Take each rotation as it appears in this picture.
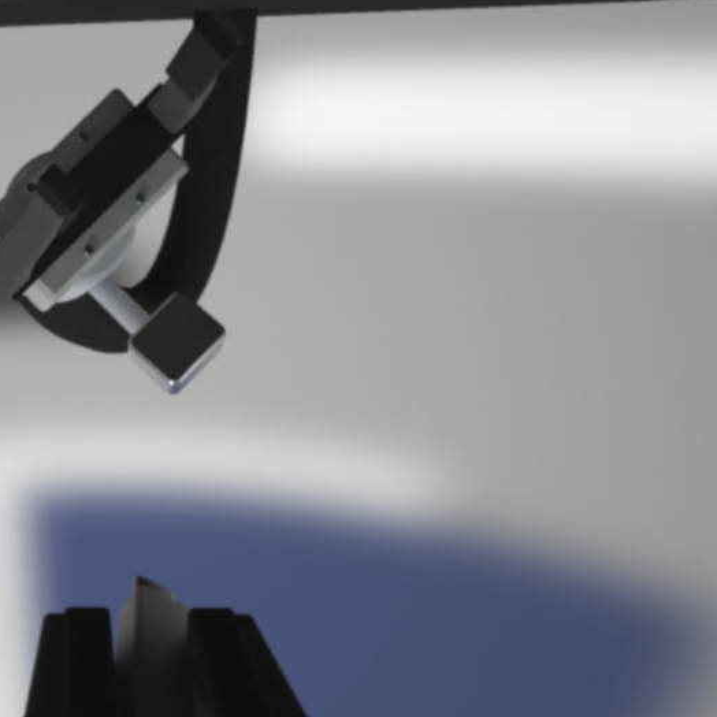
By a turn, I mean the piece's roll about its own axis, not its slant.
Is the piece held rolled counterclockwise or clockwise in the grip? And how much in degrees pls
Clockwise, 25.7 degrees
